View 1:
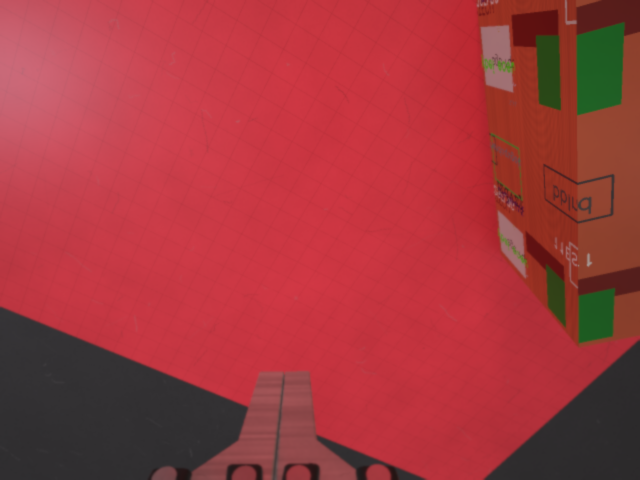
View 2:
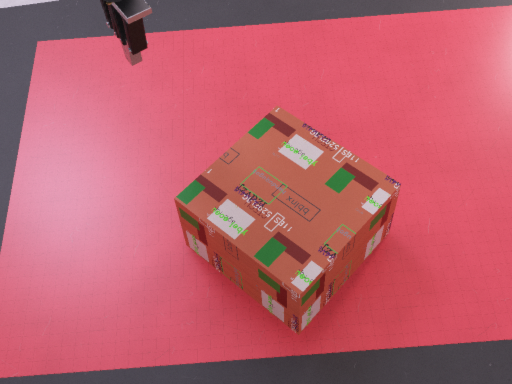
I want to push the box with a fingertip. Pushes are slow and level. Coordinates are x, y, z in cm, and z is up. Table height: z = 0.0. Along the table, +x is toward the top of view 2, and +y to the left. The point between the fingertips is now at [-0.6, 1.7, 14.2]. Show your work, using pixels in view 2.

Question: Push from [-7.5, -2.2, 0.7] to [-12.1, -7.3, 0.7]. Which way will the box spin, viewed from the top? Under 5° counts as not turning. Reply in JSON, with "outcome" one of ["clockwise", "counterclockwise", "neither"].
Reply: Center of mass: [287, 216]
Path: [190, 201] to [239, 239]
Looking along the push, its line passes 3.4 cm right of the center of mass.
Pushing on the right turns it counterclockwise.
Answer: {"outcome": "counterclockwise"}
